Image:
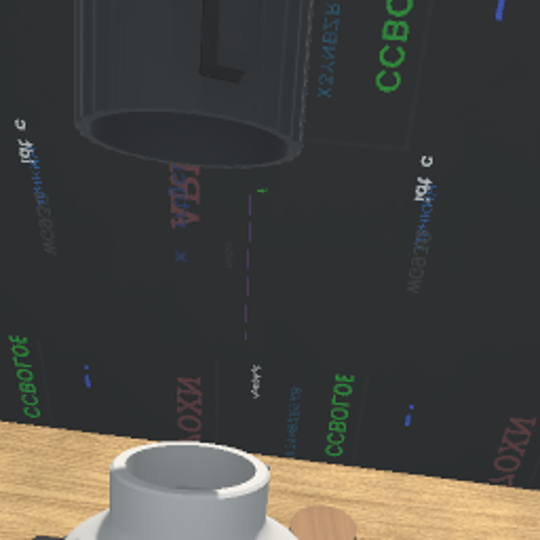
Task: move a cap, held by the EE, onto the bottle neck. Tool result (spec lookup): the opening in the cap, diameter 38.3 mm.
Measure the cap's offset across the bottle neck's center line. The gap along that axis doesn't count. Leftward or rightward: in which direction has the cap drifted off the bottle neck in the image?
Leftward
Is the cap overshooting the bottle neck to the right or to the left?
left
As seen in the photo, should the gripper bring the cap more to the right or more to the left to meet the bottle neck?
It should bring it more to the right.
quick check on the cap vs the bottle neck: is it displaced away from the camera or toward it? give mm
toward the camera, 3.7 mm
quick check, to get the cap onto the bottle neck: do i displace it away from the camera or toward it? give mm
away from the camera, 3.7 mm
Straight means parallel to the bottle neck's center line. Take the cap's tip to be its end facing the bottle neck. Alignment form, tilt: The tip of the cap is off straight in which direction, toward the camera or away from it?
The tip is off straight by 8° toward the camera.
